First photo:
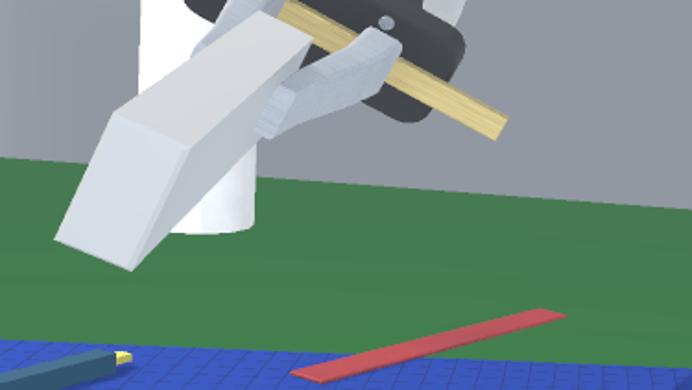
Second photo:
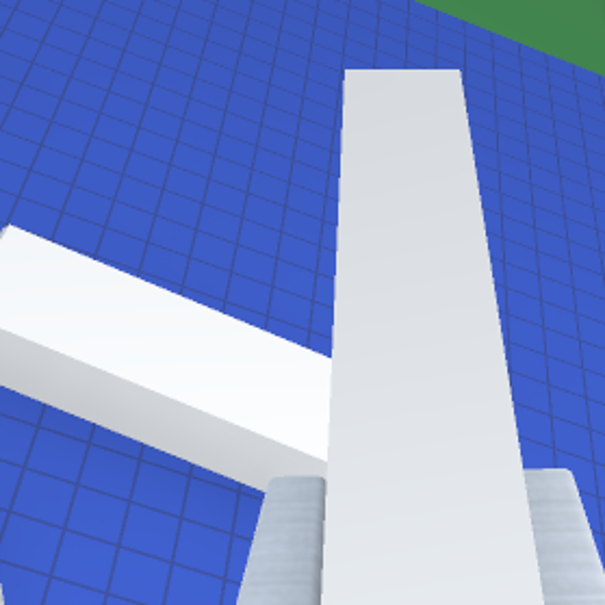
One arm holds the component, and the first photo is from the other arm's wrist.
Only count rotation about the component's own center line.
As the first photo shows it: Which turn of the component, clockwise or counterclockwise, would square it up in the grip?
clockwise

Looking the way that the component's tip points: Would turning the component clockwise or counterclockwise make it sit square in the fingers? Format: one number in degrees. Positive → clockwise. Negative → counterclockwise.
-2
